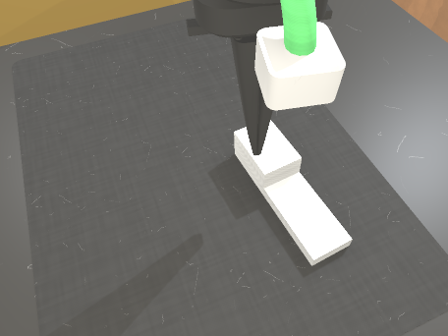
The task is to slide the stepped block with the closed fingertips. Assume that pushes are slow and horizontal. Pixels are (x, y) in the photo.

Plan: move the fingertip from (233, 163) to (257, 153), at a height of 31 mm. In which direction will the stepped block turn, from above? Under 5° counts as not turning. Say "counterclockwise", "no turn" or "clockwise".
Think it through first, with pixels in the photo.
In the photo, it goes mostly right.
The center of mass is at (278, 174). Projected to the push's height, it's at (279, 163).
The push's line passes above the center of mass.
Pushing right, above the center of mass, turns it clockwise.
Answer: clockwise
